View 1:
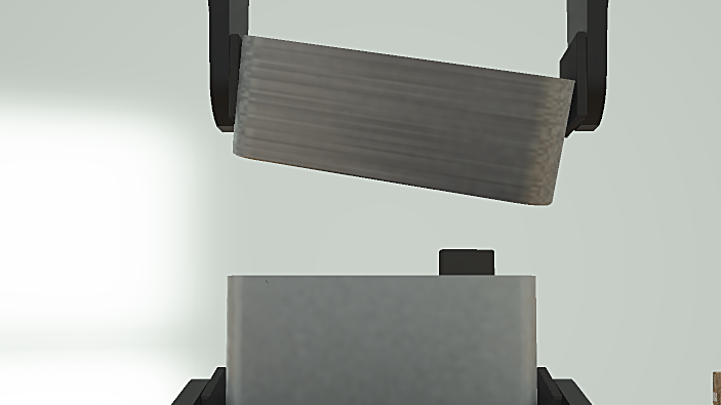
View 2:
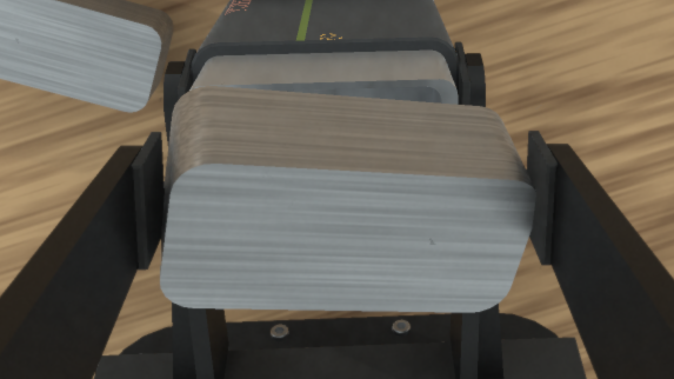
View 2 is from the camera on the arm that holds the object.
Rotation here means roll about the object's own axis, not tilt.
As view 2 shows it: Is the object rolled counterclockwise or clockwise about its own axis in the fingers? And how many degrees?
11° clockwise
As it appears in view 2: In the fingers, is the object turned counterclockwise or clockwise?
clockwise
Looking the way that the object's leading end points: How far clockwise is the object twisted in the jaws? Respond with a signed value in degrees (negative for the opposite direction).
+11
